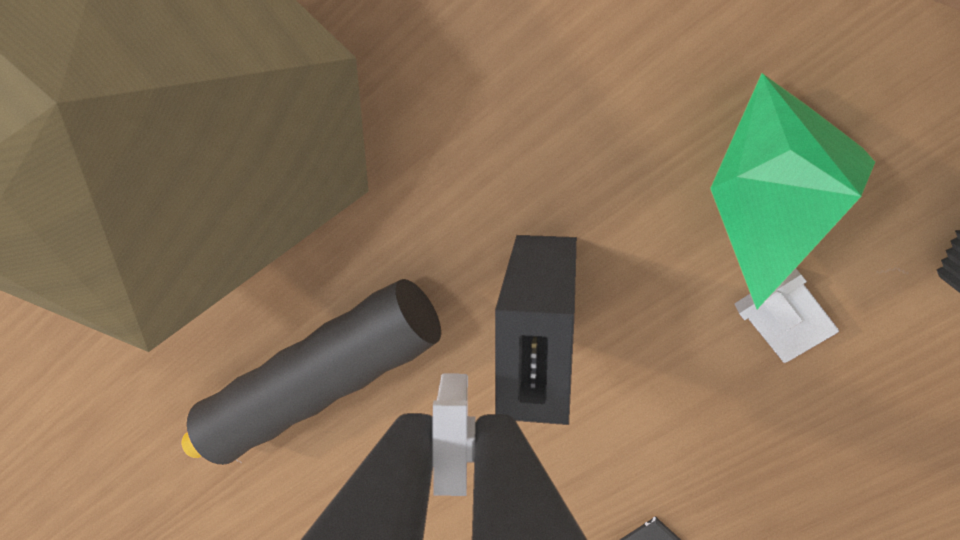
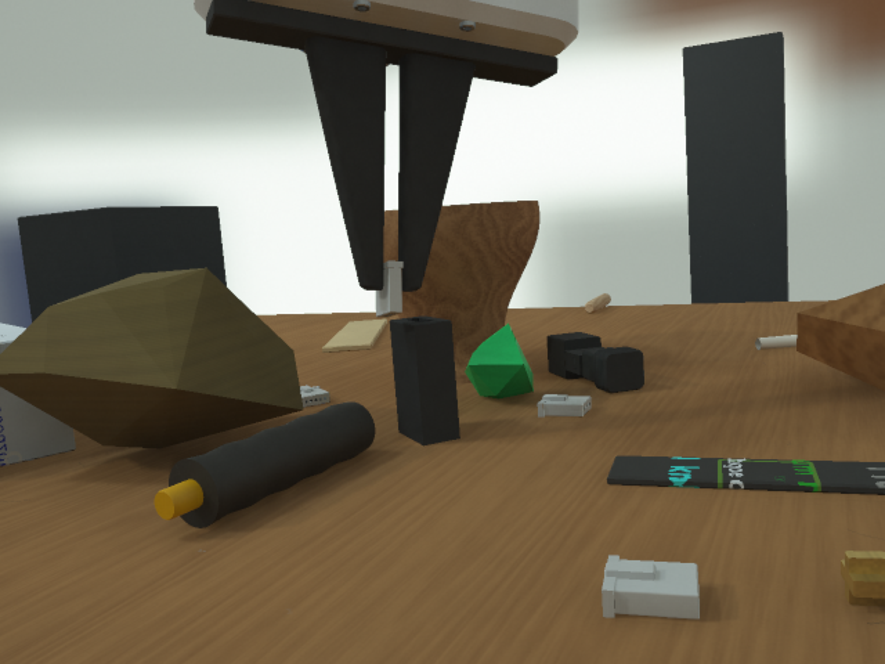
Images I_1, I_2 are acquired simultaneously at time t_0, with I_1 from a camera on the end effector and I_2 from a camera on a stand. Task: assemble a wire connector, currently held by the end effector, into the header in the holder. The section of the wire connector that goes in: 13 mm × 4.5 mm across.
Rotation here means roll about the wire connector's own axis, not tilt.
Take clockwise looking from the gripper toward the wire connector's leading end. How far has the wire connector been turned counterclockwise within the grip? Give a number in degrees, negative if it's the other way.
0

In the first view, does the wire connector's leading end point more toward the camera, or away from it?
away

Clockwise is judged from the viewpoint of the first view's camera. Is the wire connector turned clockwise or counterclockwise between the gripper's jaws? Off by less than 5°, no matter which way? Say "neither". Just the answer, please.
neither
